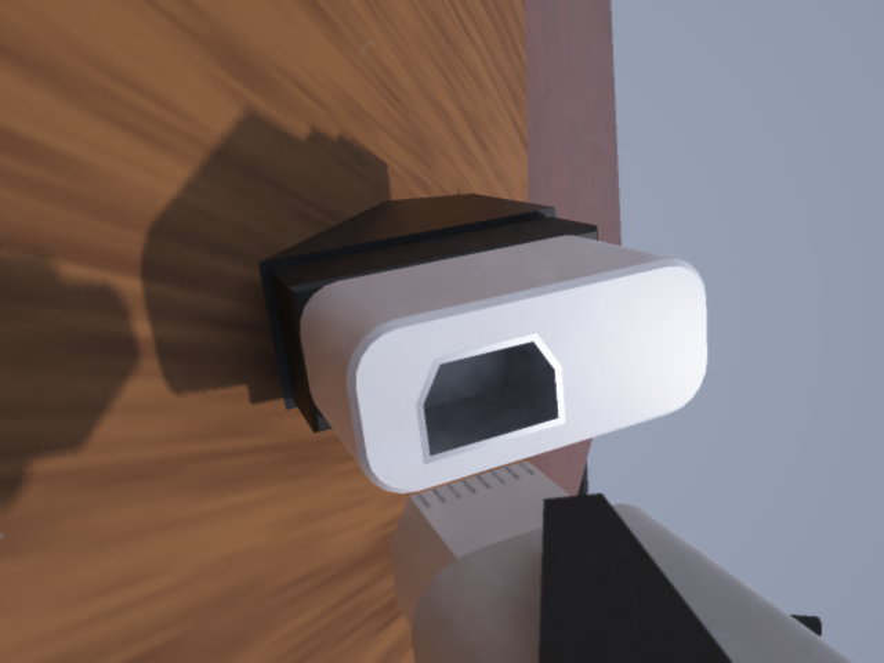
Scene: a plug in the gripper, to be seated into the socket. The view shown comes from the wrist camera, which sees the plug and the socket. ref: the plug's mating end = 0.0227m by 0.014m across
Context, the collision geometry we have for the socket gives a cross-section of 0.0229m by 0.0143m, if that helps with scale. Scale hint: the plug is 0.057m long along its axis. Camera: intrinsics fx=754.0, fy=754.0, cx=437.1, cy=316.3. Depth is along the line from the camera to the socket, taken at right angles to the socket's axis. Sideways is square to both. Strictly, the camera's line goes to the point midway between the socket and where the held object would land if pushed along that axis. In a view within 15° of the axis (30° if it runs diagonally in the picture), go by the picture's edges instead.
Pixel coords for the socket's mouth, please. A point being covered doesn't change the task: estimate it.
x=492, y=395
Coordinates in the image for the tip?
x=475, y=527
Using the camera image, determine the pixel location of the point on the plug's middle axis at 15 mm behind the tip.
x=532, y=592
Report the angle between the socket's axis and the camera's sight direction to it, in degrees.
32 deg
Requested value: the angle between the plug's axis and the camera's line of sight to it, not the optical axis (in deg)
37 deg
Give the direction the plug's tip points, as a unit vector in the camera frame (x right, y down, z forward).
[-0.37, -0.21, 0.91]
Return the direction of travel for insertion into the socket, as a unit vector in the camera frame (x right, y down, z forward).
[-0.37, -0.22, 0.90]
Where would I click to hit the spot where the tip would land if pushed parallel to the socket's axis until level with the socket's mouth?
x=412, y=457
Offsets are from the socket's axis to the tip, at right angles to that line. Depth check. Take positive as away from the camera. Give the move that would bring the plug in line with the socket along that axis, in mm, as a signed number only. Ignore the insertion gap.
+3.5
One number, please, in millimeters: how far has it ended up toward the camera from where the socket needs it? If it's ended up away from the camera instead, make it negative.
+3.5 mm
